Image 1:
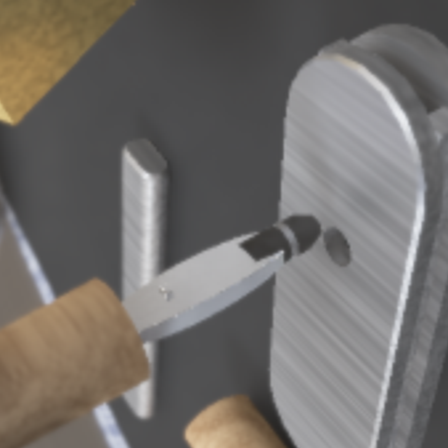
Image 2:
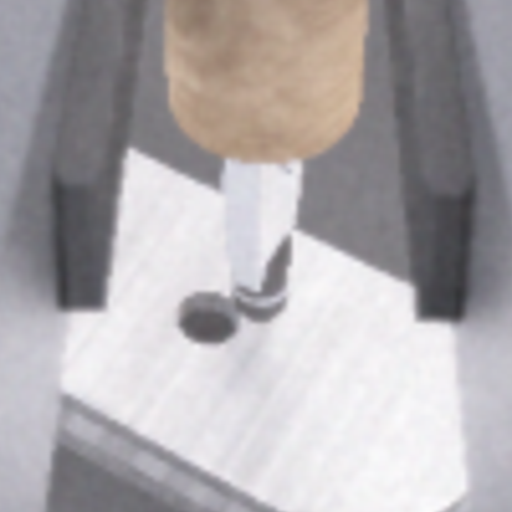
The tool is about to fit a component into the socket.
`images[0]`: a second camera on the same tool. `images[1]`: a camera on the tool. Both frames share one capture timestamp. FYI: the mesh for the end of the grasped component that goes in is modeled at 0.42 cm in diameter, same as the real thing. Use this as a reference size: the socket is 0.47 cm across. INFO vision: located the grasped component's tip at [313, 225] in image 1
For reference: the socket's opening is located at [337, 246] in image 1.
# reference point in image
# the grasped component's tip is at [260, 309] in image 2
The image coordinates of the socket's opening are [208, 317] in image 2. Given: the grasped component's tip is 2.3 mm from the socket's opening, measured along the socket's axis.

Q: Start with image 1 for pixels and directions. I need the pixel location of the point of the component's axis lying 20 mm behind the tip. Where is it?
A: [149, 313]
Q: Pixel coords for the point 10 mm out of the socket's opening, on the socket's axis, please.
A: [255, 285]
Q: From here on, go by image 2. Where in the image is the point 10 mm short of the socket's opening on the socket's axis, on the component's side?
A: [216, 234]
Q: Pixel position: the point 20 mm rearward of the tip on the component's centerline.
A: [263, 127]
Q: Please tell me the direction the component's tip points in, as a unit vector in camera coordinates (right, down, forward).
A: [0.02, 0.74, 0.67]
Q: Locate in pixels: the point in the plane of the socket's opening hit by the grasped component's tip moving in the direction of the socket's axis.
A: [257, 327]
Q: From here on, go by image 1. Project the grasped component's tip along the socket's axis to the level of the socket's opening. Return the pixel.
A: [332, 216]
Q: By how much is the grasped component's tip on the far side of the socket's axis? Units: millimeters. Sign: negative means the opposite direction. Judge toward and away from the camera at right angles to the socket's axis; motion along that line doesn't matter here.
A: -2
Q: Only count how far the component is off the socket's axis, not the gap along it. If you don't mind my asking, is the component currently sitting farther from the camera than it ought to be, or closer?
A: closer
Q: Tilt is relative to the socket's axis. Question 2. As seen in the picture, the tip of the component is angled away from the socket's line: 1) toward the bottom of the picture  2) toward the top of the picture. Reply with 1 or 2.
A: 2
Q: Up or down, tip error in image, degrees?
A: Up 3°
